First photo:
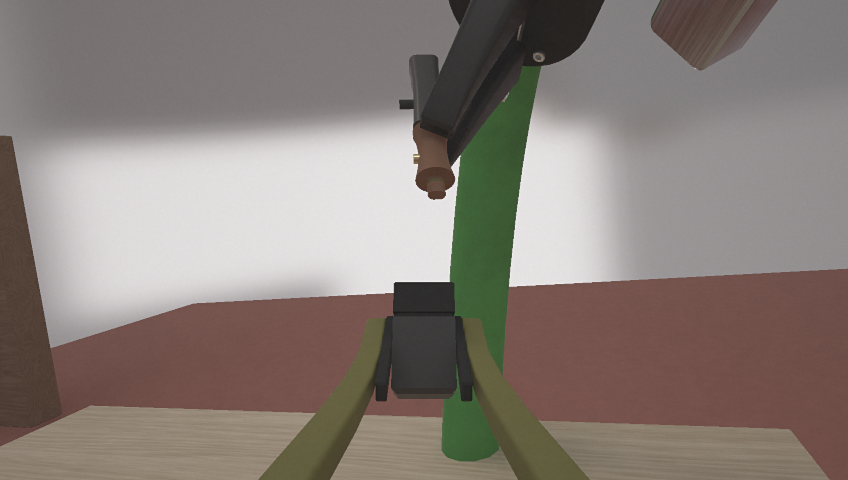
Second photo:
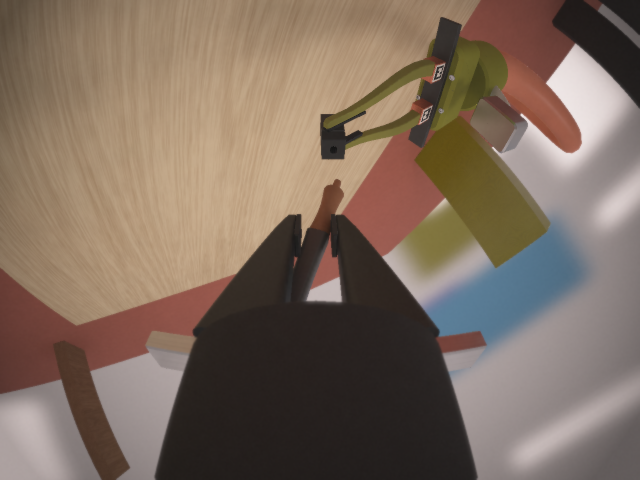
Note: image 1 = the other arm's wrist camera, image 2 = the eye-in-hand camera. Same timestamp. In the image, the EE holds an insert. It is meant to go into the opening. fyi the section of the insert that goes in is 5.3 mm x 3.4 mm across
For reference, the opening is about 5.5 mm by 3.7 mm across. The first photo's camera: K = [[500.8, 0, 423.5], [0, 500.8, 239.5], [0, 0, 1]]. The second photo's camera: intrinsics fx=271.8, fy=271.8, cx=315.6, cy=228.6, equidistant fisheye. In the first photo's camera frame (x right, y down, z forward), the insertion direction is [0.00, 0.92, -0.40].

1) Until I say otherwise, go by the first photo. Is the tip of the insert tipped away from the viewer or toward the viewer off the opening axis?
Toward
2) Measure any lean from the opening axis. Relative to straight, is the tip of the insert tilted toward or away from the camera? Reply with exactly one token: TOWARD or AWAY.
TOWARD
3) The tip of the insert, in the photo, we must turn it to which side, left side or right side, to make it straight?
left
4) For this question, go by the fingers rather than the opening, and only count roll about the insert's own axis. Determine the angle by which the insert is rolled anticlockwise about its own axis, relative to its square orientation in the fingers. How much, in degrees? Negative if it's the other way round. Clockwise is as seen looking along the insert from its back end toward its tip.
2
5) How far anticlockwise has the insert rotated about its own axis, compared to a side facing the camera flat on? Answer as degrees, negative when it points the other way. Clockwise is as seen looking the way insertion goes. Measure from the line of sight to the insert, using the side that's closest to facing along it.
7
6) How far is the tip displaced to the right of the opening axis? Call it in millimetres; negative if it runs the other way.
3.6
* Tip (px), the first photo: [436, 195]
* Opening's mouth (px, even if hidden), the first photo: [424, 289]
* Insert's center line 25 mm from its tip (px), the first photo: [431, 142]
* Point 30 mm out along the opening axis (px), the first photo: [424, 188]
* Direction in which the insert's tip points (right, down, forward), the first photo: [0.05, 0.73, -0.68]
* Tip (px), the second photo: [337, 182]
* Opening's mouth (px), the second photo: [333, 150]
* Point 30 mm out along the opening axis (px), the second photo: [337, 190]
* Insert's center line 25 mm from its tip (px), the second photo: [321, 225]
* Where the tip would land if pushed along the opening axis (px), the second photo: [333, 145]
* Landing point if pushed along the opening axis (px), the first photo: [437, 289]
